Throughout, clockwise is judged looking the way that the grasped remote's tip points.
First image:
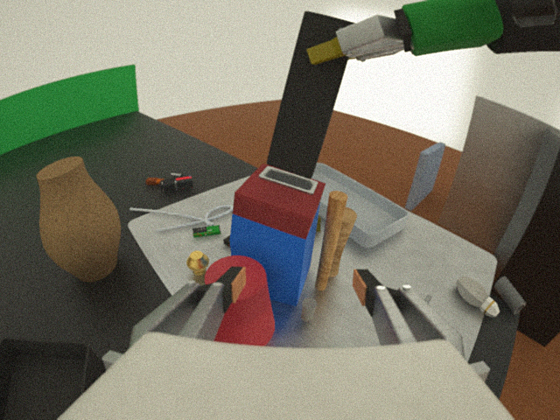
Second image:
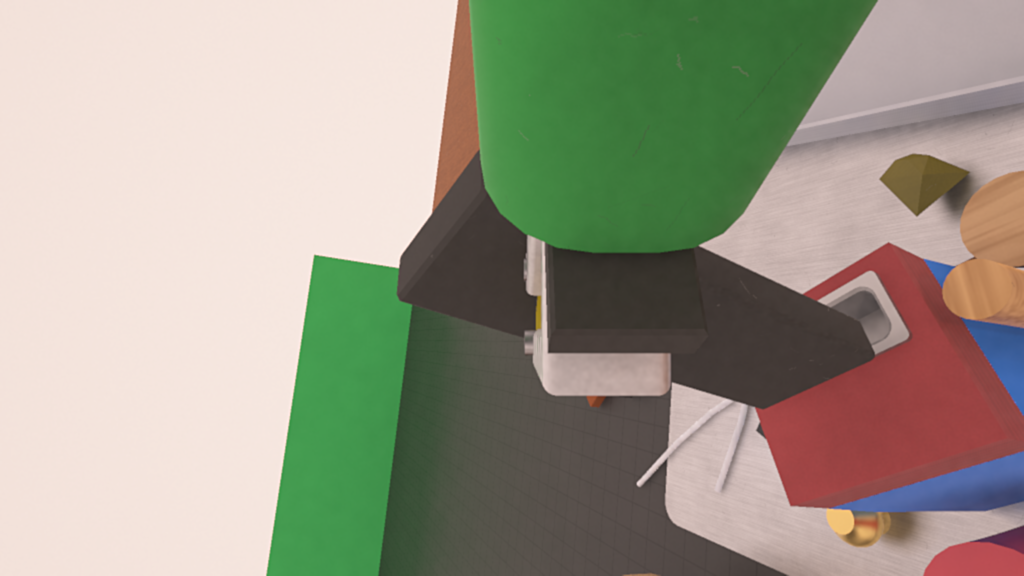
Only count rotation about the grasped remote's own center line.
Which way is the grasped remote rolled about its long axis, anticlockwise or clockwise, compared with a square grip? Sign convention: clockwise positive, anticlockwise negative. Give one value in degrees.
-9
